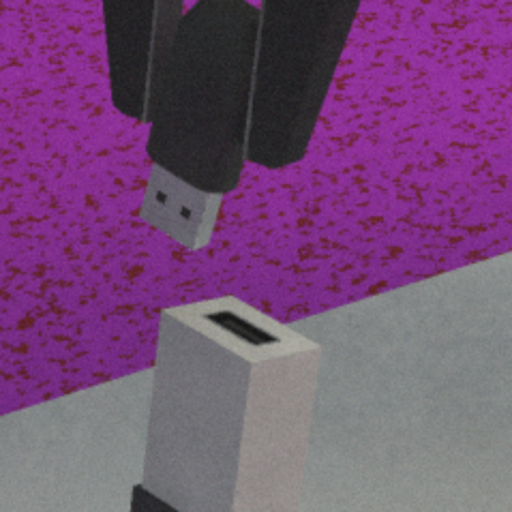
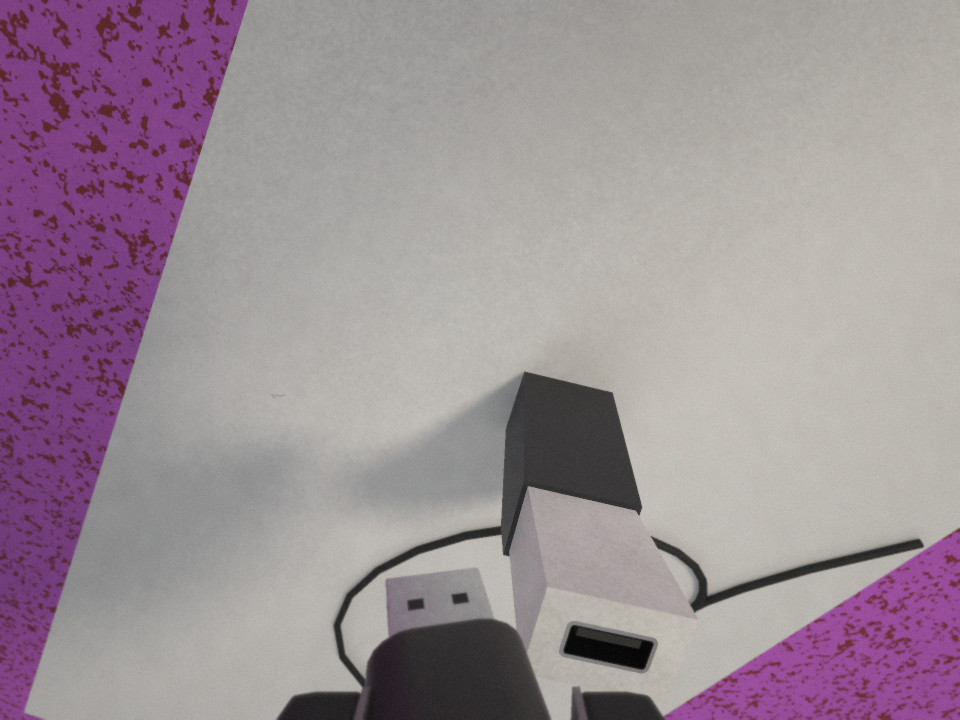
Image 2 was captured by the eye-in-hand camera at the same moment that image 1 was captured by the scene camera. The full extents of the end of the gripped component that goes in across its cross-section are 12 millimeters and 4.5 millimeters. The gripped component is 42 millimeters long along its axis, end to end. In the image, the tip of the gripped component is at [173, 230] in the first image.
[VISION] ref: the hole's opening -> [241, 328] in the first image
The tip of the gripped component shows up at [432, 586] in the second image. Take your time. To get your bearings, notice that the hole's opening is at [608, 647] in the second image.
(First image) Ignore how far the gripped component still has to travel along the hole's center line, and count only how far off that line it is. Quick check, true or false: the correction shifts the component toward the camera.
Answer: True
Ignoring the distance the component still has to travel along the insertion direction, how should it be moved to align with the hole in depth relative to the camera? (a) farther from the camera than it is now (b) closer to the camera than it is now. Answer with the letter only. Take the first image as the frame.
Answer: b
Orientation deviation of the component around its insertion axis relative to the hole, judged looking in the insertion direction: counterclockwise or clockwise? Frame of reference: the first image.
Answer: counterclockwise
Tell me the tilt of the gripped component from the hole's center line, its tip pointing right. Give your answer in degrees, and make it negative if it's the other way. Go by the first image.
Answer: -8
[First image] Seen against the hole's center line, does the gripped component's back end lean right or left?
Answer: right
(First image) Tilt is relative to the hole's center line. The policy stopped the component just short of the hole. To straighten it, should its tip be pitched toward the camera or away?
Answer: Its tip should be pitched toward the camera.
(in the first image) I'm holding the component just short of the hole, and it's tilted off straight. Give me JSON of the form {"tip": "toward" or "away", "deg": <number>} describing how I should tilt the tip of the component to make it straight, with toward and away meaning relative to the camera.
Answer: {"tip": "toward", "deg": 9}
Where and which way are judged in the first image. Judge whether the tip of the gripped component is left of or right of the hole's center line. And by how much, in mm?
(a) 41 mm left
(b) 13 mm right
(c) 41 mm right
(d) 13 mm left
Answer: d
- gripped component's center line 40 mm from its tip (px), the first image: [233, 15]
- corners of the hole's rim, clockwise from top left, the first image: [204, 316], [228, 311], [278, 340], [254, 345]
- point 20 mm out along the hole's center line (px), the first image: [256, 210]
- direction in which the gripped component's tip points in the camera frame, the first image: [-0.29, 0.75, 0.59]
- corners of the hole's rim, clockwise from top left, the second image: [571, 623], [654, 641], [644, 670], [562, 652]
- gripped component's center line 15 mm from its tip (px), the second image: [450, 680]
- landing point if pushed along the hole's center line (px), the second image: [436, 562]
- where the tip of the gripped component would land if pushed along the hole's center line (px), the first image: [170, 260]
